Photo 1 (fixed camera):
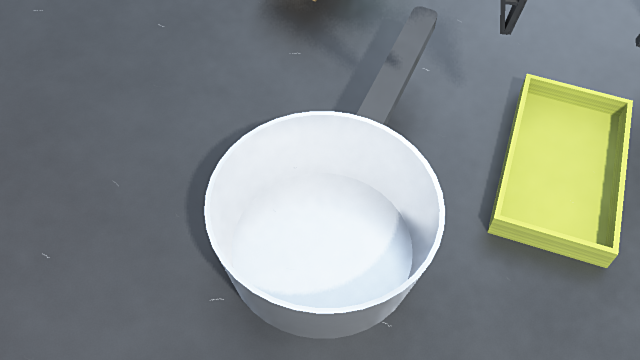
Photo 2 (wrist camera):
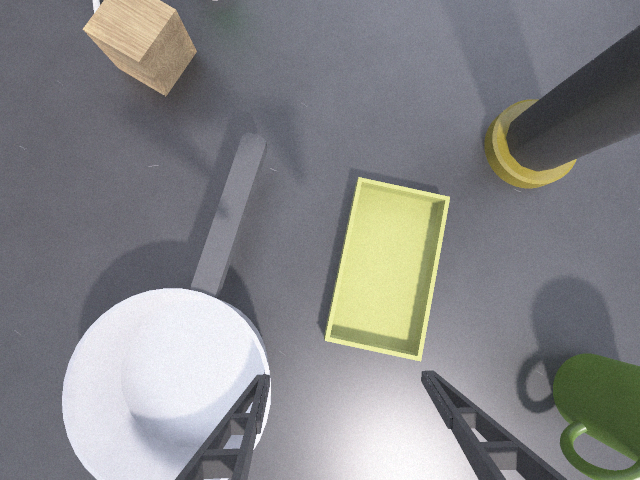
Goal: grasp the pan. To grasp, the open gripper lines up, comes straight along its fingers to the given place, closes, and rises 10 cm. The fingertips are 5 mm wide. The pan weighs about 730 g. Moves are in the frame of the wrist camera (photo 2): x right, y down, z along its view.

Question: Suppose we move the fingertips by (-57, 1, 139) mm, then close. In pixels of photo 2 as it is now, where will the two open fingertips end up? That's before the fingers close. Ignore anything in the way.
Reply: (225, 316) and (307, 314)

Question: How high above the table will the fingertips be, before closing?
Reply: 52 mm

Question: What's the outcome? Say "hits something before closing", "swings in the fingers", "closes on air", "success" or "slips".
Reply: swings in the fingers

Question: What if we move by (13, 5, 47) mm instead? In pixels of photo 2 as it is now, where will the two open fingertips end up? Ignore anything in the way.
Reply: (303, 356) and (419, 354)

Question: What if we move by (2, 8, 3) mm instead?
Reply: (275, 394) and (423, 390)

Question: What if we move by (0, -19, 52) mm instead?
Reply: (282, 313) and (396, 311)

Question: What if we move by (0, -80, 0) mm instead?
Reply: (270, 203) and (421, 202)

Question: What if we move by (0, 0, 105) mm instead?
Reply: (289, 324) and (381, 322)

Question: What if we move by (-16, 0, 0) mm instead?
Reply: (234, 379) and (385, 376)

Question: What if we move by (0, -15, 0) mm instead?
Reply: (270, 345) and (421, 342)
